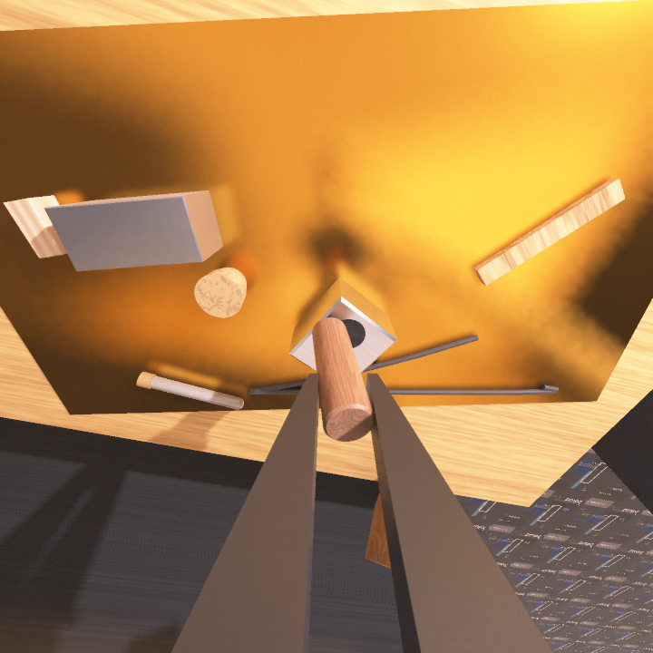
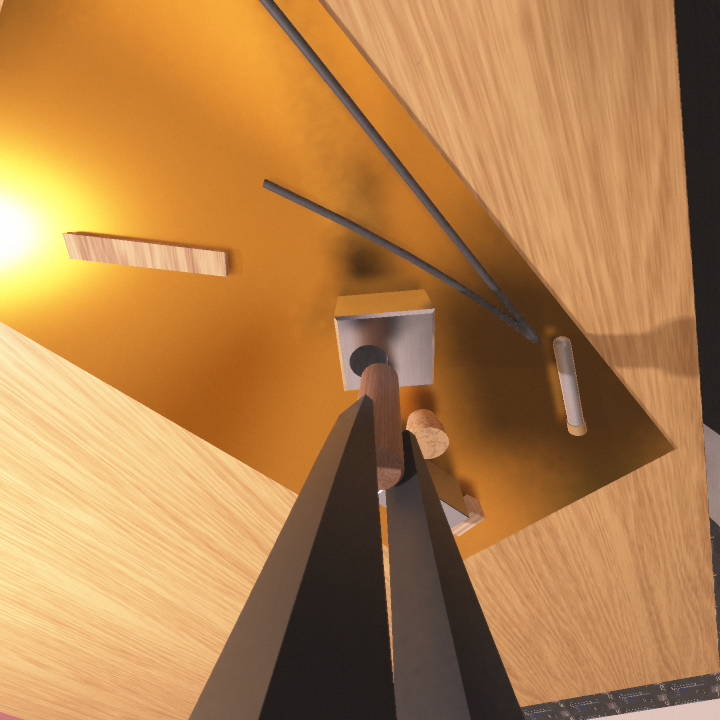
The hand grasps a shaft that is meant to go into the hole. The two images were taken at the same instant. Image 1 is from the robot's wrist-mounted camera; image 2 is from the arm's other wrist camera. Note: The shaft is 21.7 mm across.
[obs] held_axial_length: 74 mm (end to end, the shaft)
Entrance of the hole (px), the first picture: (348, 334)
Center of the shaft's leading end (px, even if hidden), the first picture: (329, 331)
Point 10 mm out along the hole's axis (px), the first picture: (349, 343)
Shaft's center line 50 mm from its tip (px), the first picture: (341, 385)
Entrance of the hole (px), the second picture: (368, 362)
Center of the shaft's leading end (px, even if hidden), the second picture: (379, 379)
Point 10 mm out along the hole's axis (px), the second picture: (369, 371)
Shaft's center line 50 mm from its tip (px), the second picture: (377, 431)
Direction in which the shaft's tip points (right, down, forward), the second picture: [0.07, -0.39, 0.92]
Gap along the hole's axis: 1.3 mm
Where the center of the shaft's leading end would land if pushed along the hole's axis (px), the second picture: (379, 377)
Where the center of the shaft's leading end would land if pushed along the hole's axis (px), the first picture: (329, 330)
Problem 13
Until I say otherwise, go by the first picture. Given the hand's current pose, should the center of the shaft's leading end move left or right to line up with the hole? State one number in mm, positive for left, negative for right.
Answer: -11.9
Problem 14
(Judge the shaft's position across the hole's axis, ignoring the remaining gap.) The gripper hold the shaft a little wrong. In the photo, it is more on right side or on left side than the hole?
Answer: Left side
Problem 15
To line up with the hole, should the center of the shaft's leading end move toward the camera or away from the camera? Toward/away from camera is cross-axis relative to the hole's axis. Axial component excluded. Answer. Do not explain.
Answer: Away
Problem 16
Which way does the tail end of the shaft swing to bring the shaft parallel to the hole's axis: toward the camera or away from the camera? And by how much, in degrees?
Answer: Toward, 1°
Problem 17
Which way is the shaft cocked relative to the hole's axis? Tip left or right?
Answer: Left
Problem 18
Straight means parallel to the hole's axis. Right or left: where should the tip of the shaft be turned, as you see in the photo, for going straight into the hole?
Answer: right
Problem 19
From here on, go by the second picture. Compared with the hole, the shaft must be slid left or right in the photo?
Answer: Left
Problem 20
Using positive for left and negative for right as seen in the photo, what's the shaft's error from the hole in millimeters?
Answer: -5.8 mm
